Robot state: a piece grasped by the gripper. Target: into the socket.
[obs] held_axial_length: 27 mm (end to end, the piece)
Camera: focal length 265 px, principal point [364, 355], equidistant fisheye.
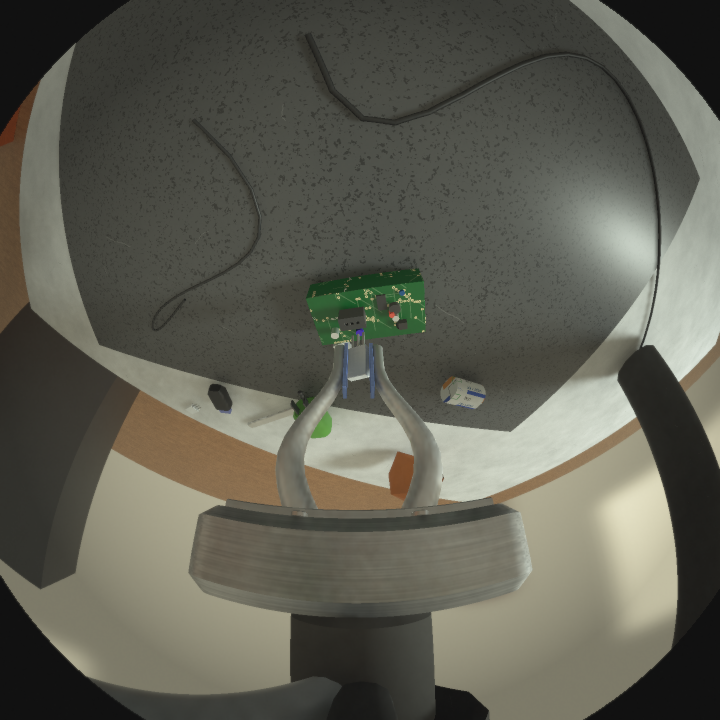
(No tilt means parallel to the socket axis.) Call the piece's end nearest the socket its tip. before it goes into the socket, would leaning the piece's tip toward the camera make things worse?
yes

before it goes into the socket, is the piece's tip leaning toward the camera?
yes

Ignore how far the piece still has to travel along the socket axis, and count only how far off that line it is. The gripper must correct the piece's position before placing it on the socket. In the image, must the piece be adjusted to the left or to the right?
To the left

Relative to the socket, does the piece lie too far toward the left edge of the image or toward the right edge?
It lies too far toward the right edge.

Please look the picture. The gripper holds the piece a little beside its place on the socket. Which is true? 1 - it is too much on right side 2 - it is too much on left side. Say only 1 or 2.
1

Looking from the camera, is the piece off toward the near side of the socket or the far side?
Near side

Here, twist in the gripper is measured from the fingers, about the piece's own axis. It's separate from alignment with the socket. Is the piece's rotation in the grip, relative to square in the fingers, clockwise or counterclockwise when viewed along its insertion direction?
Counterclockwise

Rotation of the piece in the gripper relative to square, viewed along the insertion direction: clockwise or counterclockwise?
Counterclockwise

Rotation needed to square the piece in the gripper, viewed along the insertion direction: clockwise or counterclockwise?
Clockwise

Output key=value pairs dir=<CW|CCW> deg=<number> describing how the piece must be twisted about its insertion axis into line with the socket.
dir=CW deg=20
